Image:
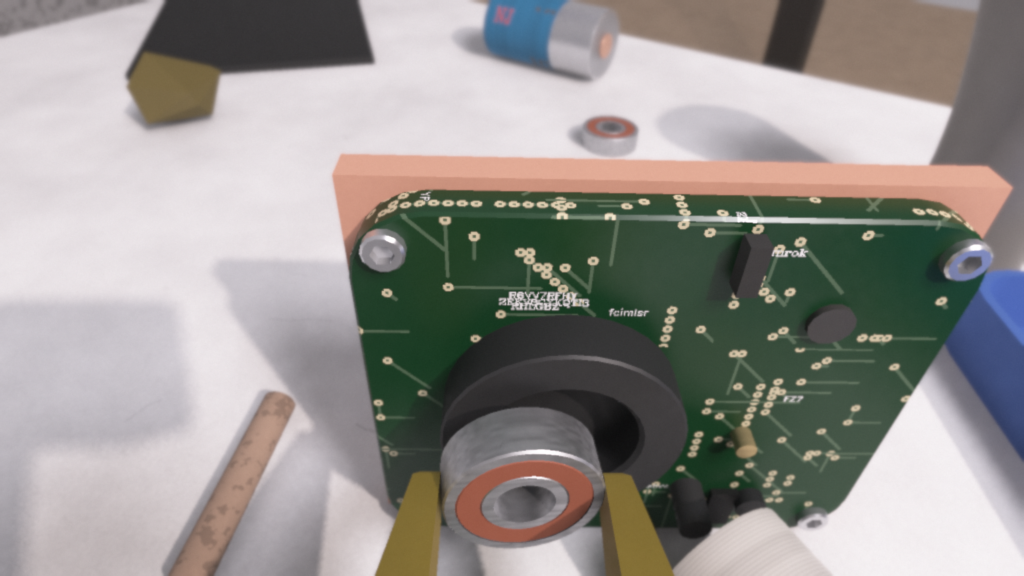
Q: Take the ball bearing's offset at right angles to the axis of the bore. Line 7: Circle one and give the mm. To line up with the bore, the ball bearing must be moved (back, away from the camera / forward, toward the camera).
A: Back, away from the camera, 1.1 mm

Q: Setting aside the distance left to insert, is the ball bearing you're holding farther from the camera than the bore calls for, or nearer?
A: Nearer

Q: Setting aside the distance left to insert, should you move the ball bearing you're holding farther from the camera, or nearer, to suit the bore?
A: Farther

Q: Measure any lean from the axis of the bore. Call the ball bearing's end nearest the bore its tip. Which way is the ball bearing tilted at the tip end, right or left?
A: Left

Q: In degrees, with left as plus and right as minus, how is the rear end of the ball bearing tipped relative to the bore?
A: -6°

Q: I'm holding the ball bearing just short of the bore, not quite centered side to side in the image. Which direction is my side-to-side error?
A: Leftward.

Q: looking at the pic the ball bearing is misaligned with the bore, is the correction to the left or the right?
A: to the right
